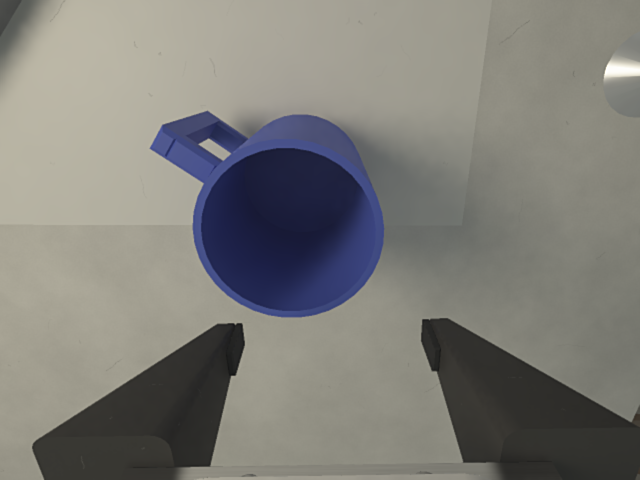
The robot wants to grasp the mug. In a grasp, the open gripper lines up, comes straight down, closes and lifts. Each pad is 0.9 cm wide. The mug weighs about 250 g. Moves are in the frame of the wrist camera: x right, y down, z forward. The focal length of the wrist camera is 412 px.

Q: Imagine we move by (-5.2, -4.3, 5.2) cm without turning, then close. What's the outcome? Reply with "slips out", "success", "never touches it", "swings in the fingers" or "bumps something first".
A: success

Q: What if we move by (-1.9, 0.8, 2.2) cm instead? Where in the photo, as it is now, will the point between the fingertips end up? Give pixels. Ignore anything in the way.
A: (284, 339)

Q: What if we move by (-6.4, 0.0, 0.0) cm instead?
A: (152, 331)
